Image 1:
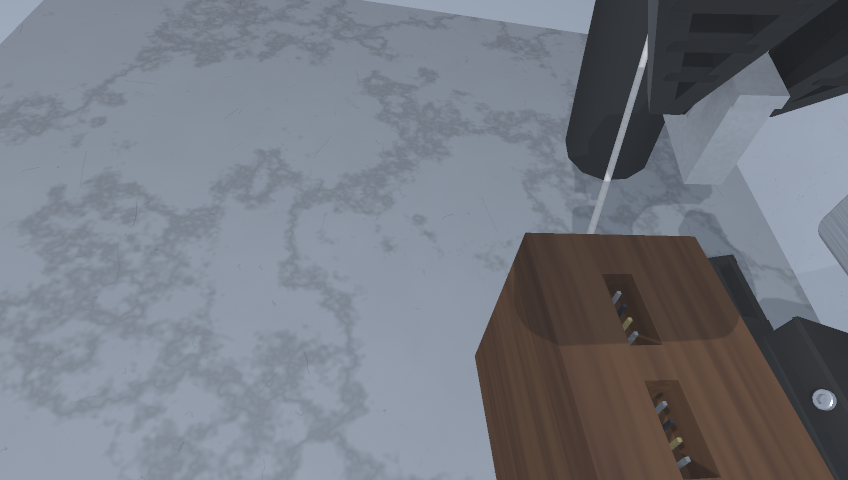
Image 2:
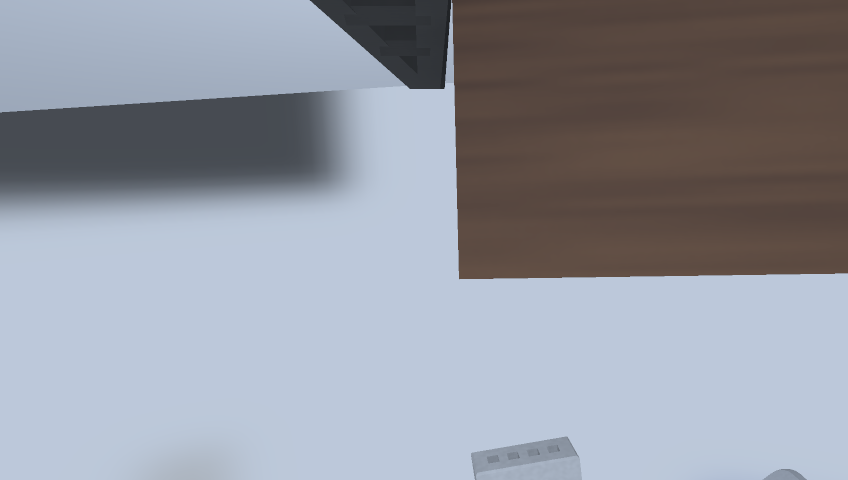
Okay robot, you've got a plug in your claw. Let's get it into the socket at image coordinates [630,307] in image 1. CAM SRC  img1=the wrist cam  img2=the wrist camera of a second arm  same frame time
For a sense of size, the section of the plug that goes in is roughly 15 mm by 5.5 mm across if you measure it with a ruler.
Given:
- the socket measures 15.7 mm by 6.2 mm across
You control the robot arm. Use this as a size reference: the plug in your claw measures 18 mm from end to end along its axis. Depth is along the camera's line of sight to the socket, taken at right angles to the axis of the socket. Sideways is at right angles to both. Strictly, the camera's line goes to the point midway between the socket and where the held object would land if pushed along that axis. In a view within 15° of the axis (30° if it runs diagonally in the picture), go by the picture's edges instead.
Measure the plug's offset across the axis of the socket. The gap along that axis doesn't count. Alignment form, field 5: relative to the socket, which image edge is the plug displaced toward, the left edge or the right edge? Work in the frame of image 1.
Left edge

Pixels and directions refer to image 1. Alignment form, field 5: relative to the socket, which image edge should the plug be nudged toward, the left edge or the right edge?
Right edge

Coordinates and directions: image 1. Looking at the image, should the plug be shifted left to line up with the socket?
No

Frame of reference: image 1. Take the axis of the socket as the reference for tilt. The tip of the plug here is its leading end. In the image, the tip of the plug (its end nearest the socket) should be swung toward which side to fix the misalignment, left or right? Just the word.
left

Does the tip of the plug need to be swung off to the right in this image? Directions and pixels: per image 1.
No.

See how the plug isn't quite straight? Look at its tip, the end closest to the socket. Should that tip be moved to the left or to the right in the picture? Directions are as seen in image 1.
Left

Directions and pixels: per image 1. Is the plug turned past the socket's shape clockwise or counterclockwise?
clockwise

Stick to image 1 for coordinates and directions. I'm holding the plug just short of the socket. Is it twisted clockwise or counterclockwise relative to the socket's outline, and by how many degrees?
Clockwise, 8 degrees.

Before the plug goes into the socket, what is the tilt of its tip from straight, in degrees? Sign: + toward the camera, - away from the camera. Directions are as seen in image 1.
-11°

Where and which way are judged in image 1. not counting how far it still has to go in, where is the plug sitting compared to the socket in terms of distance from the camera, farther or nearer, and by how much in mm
farther, 8 mm
